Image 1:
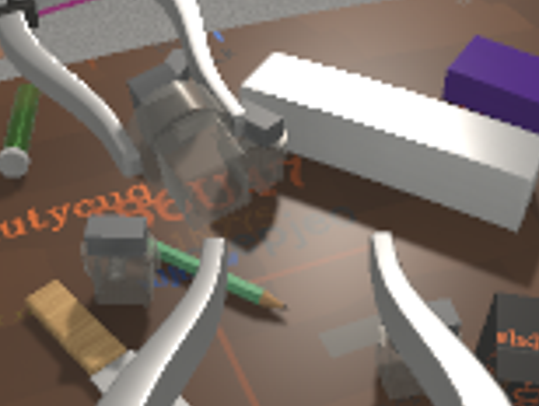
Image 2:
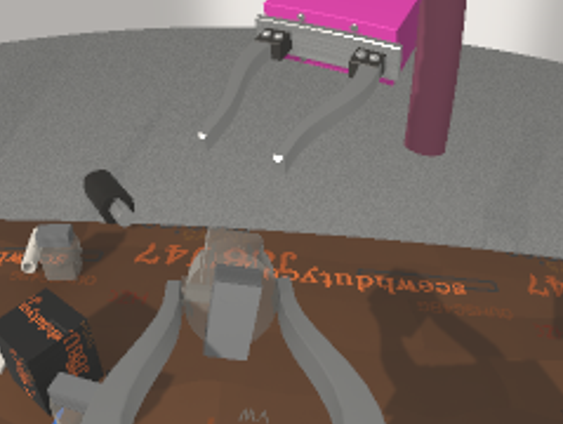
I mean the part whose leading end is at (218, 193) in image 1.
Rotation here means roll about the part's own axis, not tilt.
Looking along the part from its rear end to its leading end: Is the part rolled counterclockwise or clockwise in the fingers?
Clockwise

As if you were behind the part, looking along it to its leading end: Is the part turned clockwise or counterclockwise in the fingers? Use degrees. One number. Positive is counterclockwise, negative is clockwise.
-10
